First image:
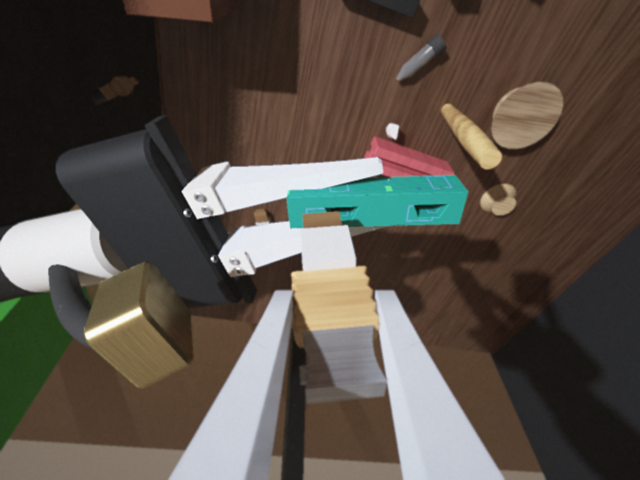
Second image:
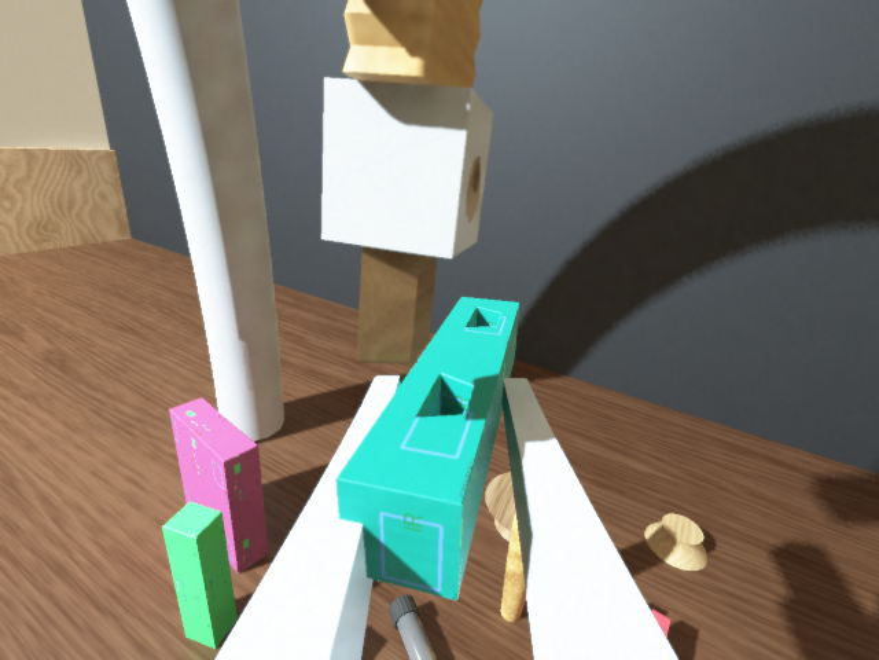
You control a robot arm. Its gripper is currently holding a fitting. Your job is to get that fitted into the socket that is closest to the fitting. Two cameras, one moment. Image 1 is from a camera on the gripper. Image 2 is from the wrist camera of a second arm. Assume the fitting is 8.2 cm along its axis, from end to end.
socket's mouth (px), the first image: [341, 214]
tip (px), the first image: [320, 218]
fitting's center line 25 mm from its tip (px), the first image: [326, 254]
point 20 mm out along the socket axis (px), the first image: [344, 236]
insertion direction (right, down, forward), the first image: [-0.01, -0.60, 0.80]
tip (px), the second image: [398, 349]
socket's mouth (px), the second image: [449, 395]
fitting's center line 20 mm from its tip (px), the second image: [408, 230]
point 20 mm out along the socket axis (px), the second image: [452, 301]
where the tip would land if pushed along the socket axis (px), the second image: [399, 420]
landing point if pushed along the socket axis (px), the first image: [320, 203]
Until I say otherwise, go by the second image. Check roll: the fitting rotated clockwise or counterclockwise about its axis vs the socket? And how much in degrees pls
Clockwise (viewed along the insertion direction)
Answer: 0.0°
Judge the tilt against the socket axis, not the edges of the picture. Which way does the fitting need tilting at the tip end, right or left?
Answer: Right
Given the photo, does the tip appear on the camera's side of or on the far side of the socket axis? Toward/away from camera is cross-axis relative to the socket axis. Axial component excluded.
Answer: camera's side
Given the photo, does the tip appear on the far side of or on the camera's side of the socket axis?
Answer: camera's side
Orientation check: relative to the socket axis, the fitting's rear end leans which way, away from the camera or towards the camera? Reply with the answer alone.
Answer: away
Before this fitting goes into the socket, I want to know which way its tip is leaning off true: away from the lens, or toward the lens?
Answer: Toward the lens
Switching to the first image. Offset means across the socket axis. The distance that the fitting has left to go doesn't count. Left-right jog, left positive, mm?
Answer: -10.5 mm
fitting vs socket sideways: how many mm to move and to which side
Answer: 10.5 mm, right
